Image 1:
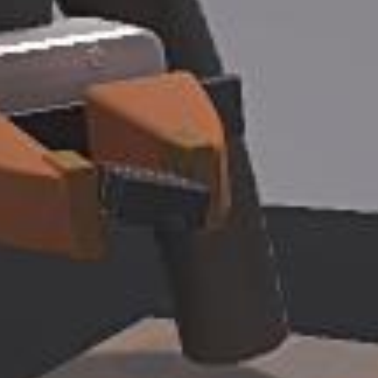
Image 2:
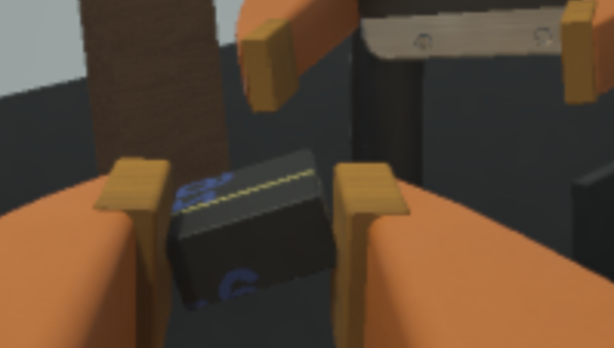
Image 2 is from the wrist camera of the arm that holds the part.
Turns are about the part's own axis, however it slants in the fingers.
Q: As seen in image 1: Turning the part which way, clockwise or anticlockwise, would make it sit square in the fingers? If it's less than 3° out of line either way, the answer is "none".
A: Anticlockwise

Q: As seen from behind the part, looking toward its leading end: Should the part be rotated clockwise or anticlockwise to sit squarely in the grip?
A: Clockwise

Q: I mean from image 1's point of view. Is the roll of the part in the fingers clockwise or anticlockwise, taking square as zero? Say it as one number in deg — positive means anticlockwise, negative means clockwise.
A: -19

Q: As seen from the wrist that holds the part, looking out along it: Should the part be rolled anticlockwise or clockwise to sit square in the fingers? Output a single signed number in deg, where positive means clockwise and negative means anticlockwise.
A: 19
